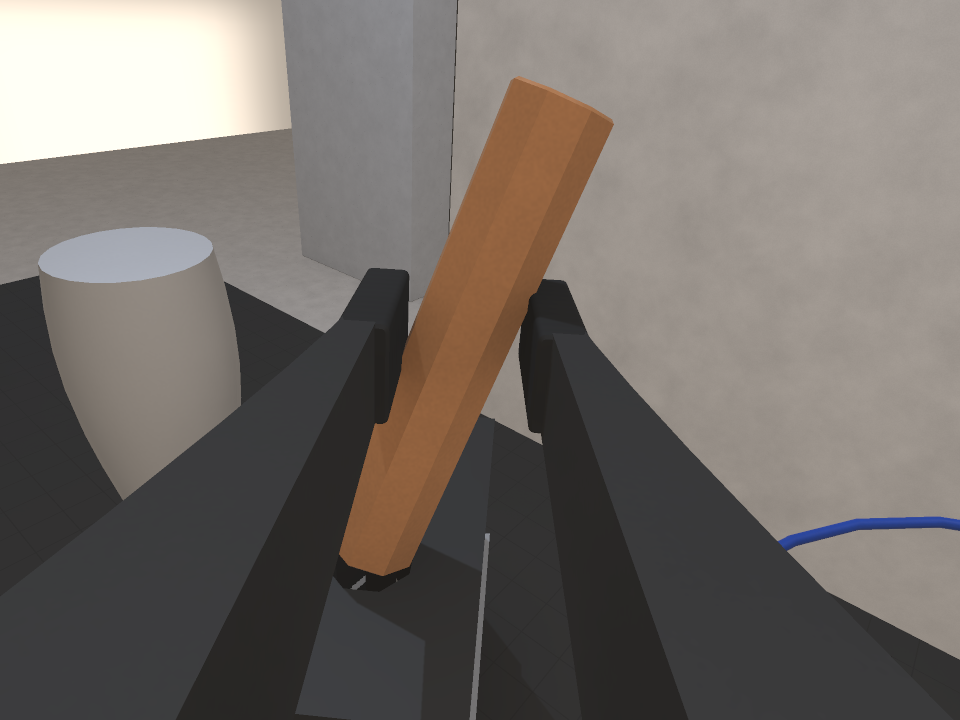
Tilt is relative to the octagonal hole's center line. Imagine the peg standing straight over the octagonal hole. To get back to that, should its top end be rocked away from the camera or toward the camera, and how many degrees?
Toward the camera, 6 degrees.
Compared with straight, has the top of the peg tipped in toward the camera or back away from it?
It has tipped 6 degrees back away from the camera.
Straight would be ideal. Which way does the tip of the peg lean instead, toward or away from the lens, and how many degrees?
Toward the lens, 6°
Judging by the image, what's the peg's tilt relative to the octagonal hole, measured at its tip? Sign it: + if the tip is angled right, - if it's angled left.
-21°
